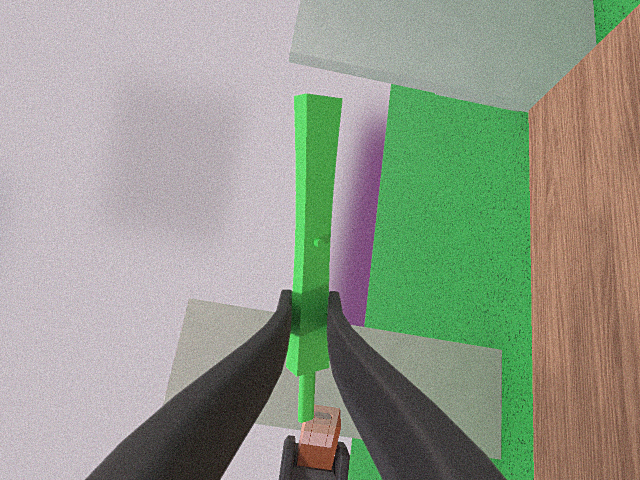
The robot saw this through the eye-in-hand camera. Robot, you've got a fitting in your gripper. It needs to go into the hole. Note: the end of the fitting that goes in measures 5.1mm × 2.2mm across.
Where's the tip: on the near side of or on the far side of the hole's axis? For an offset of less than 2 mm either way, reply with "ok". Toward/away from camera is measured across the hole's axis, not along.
near side
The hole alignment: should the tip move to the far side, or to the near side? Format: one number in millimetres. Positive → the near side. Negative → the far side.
-9.1
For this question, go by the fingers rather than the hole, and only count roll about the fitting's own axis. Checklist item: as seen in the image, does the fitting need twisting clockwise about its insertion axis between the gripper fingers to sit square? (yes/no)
Yes
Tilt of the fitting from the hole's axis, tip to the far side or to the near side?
near side
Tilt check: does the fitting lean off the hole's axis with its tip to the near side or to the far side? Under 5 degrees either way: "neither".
near side
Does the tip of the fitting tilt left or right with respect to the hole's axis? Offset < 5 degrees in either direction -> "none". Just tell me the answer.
right
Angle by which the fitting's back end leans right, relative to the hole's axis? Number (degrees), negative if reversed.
-8.5
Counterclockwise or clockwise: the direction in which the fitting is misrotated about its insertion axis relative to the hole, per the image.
counterclockwise
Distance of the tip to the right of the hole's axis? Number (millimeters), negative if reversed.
-4.9
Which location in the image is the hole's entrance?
[323, 415]
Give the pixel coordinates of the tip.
[305, 419]
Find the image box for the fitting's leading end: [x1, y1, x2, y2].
[297, 415, 313, 423]
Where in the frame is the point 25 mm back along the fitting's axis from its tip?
[308, 338]
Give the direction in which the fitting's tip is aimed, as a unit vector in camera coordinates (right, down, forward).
[-0.04, 0.98, 0.17]
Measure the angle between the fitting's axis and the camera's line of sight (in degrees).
56.3
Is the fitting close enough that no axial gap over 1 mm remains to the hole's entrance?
no
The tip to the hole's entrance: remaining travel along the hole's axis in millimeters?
5.0 mm
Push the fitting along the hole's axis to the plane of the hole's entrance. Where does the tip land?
[303, 432]
